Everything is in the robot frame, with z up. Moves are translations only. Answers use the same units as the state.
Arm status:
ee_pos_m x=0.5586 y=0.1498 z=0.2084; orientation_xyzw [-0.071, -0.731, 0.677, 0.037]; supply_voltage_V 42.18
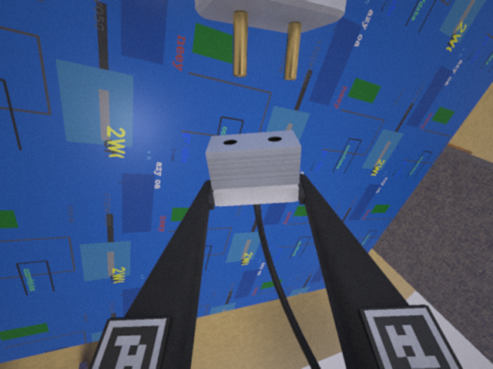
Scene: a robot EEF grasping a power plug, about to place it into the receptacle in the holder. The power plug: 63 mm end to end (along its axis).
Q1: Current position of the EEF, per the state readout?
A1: x=0.5586 y=0.1498 z=0.2084
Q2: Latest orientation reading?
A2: [-0.071, -0.731, 0.677, 0.037]
